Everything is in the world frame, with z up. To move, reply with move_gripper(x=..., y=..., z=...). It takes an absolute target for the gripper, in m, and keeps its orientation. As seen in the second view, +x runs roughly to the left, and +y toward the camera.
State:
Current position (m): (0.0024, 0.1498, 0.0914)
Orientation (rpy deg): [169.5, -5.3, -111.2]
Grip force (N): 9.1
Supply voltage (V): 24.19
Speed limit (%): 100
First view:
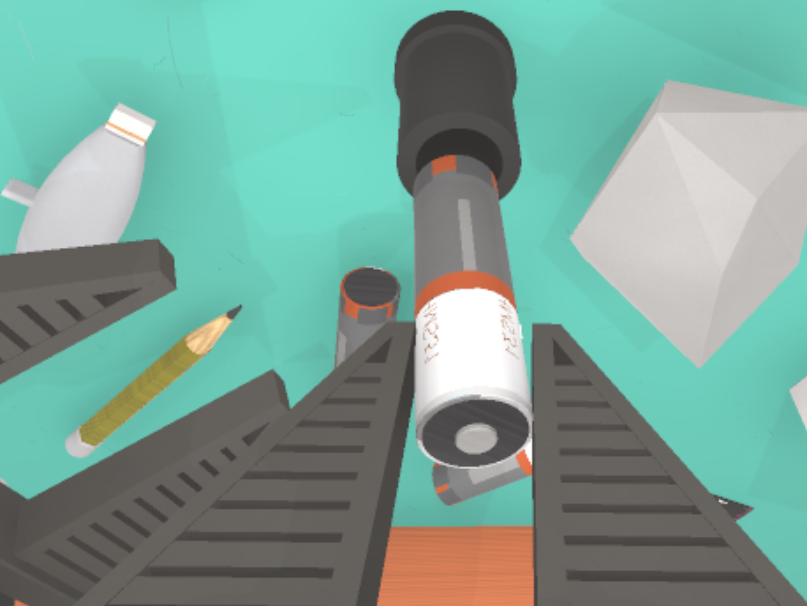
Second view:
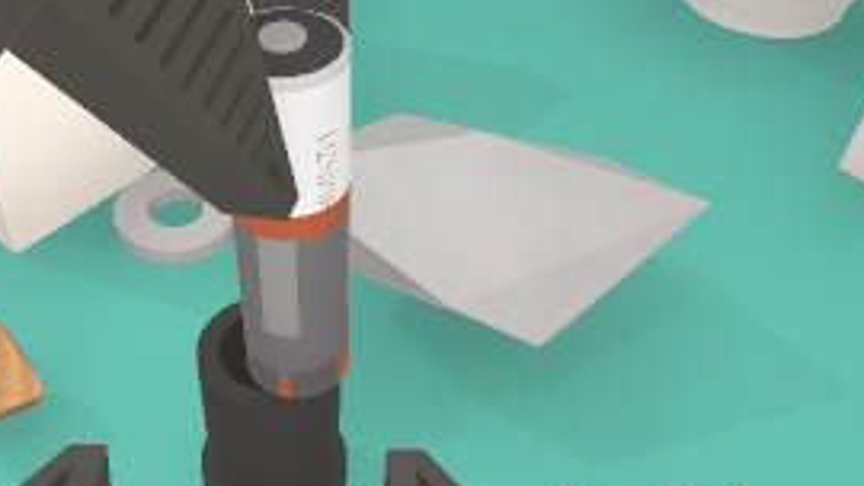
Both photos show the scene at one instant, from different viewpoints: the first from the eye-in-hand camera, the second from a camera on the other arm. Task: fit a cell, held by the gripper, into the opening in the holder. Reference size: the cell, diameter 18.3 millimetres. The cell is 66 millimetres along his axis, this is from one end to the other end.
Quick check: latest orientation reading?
[169.5, -5.3, -111.2]
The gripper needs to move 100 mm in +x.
move_gripper(x=0.1024, y=0.1498, z=0.0914)
